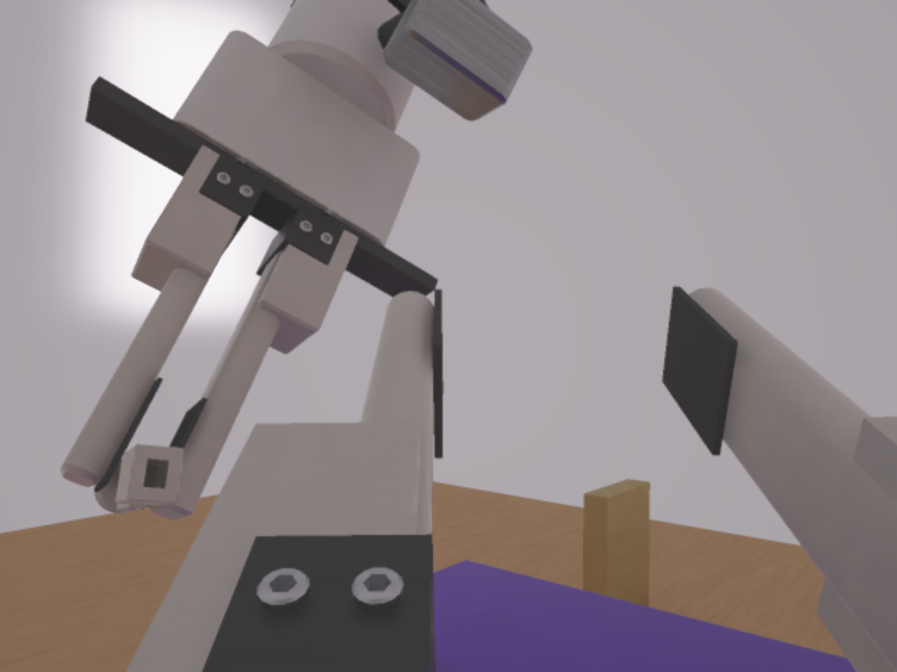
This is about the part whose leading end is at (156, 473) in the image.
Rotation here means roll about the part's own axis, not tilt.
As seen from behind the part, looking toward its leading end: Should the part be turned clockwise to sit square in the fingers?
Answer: No

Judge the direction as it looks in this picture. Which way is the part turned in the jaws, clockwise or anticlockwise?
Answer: Anticlockwise

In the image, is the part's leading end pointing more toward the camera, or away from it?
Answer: Toward
